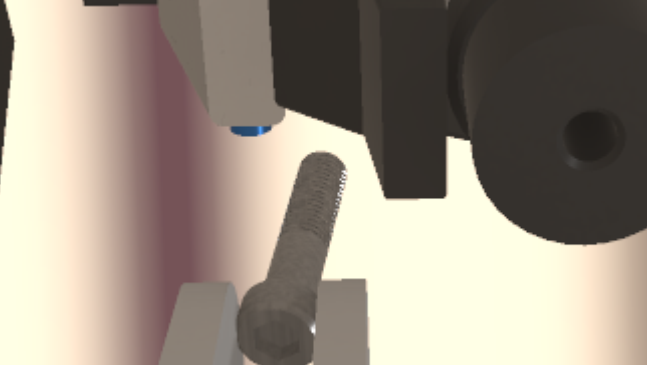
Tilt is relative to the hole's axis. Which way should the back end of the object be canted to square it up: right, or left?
It should be canted right.
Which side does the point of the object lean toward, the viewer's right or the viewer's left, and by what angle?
The viewer's right, 7.9°
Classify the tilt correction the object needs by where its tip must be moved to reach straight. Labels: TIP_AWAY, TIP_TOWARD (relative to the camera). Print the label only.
TIP_AWAY
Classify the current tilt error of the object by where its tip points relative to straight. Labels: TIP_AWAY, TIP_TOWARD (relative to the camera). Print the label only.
TIP_TOWARD
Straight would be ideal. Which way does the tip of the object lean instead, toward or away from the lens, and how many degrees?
Toward the lens, 6.1°
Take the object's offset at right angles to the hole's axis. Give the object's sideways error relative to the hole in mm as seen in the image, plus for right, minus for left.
-21.6 mm
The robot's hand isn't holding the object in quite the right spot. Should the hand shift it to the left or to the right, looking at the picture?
It should shift it to the right.
